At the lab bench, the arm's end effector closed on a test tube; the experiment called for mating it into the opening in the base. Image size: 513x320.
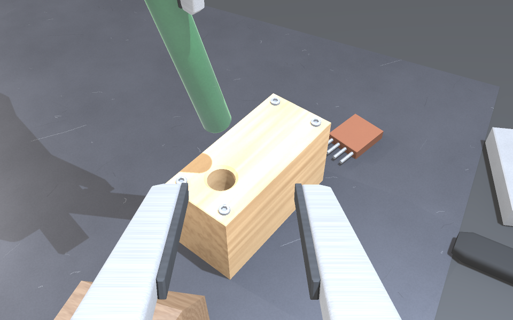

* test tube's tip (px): (217, 122)
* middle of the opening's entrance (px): (221, 177)
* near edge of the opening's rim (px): (222, 188)
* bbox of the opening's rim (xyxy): [206, 167, 235, 188]
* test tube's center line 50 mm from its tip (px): (176, 26)
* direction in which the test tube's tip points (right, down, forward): [0.21, 0.58, 0.78]
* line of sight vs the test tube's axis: 43.8 degrees
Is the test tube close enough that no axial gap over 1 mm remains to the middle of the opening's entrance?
no
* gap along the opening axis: 29.8 mm
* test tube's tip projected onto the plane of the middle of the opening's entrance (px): (221, 170)
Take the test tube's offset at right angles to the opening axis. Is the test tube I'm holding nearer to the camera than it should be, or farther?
It's farther than it should be.
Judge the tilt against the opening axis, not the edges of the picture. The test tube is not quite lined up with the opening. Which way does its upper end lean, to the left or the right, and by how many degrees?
To the left, 12.6°
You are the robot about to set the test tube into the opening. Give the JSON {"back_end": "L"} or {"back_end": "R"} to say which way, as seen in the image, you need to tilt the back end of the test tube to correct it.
{"back_end": "R"}
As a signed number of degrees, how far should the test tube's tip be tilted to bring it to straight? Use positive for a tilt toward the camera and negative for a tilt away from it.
+4.4°
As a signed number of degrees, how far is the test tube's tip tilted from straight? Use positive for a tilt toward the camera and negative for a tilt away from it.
-4.4°
